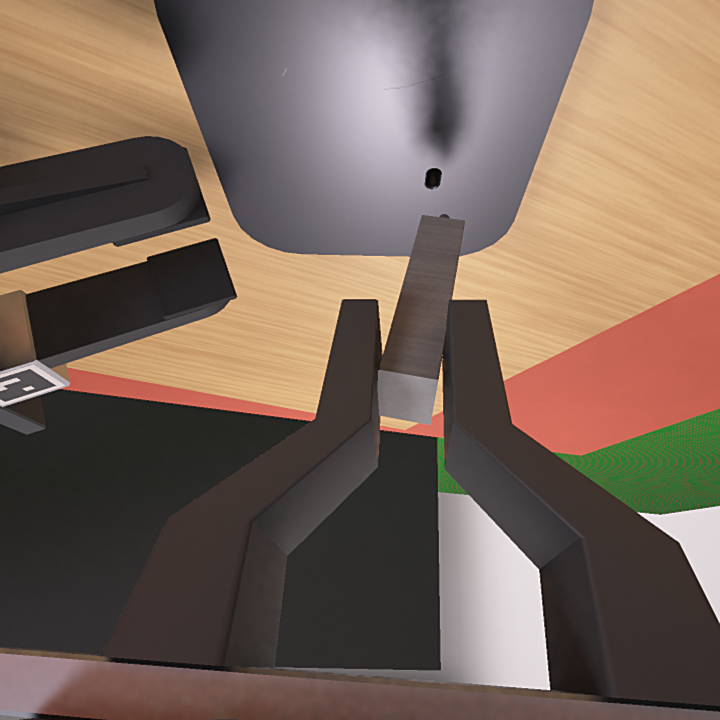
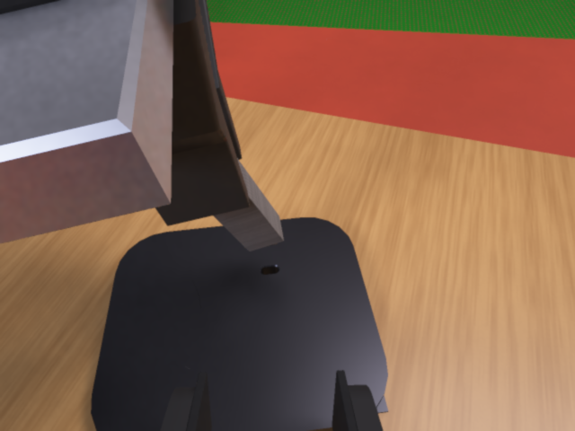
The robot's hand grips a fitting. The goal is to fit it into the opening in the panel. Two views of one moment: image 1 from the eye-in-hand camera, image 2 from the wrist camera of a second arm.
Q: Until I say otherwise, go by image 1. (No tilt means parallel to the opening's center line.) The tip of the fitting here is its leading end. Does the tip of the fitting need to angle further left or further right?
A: Further left
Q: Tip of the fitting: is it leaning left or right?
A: Right.
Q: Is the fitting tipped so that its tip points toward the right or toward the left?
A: Its tip points toward the right.
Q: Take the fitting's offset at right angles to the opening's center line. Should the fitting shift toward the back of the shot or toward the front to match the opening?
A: Toward the front
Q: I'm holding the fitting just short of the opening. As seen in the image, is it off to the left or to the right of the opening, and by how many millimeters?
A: To the right, 2.2 mm
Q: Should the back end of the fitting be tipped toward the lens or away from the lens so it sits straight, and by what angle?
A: Away from the lens, 20°
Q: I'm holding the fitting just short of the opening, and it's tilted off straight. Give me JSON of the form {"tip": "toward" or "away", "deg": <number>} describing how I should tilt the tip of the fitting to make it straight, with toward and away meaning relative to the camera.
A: {"tip": "toward", "deg": 20}
